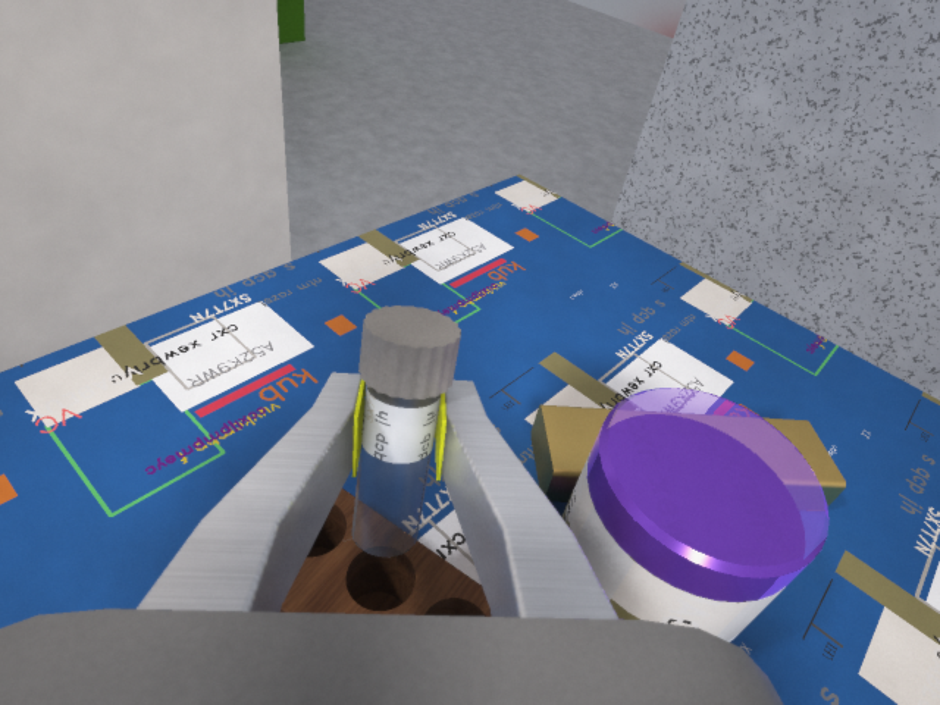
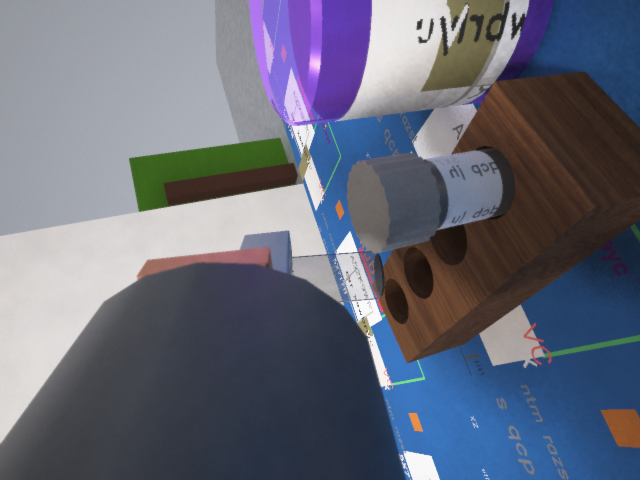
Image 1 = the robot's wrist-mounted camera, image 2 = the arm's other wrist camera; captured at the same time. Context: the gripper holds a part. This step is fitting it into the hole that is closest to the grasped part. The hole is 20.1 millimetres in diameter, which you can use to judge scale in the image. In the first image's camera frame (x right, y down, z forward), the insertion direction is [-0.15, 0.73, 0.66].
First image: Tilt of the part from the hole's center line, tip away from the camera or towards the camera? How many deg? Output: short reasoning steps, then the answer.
If it were straight, the part would be seen about 31° from end-on
It's seen about 46° from end-on
Its rear end leans 46 - 31 = 15° away from the camera, so its tip points towards the camera
So: 15 degrees towards

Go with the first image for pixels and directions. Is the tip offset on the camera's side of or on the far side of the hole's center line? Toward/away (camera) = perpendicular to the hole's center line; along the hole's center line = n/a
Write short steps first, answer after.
The first image: tip at (384, 535), hole at (380, 577)
The second image: tip at (379, 274), hole at (417, 272)
Let g be the gap along the axis, d the offset away from the first image's camera, and s the offset to the right in the first image
s ≈ -0.2 mm
In the first image it looks 11.3 mm out along the axis: 0.46 g + 0.89 d = 11.3
In the second image it looks 14.0 mm out along the axis: 0.87 g + 0.4 d - 0.28 s = 14.0
Solving: g = 13.4 mm, d = 5.8 mm
So: far side
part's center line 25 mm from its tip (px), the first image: (394, 464)
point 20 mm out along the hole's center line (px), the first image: (384, 540)
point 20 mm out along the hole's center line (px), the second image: (370, 285)
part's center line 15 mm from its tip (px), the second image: (340, 277)
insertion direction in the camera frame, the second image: [0.93, -0.20, 0.31]
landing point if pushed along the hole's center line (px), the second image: (409, 266)
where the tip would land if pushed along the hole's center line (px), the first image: (382, 559)

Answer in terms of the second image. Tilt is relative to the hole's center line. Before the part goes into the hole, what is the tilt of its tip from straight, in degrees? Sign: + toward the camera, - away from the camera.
+12°
